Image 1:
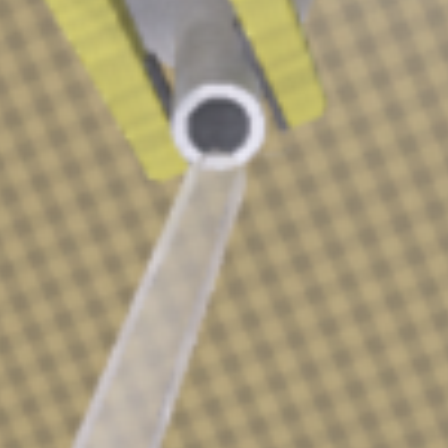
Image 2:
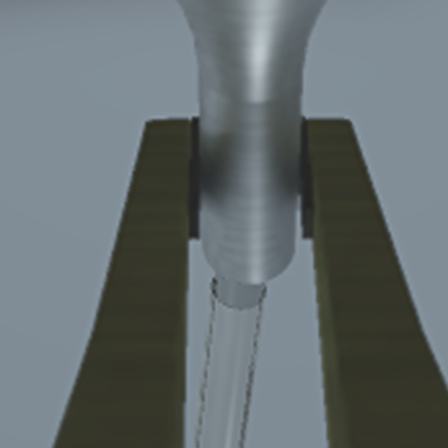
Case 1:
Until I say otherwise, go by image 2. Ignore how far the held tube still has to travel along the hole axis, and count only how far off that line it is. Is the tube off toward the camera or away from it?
away

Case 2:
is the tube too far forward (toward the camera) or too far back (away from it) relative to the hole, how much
too far back, 2 mm

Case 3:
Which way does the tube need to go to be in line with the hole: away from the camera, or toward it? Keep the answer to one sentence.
It needs to go toward the camera.

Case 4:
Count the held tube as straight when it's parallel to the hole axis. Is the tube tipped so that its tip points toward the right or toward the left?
Its tip points toward the right.

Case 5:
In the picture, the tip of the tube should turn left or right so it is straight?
left

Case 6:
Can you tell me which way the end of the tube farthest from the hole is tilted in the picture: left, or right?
Left

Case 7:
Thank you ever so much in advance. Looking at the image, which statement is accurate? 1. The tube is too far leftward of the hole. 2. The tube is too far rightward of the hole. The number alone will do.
1

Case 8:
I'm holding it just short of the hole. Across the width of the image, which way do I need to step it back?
To the right.

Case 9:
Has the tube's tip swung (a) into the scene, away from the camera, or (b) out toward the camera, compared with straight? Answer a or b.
a

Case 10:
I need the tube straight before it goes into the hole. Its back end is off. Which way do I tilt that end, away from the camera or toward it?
Away from the camera.

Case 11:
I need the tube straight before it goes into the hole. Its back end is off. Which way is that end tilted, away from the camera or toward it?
Toward the camera.
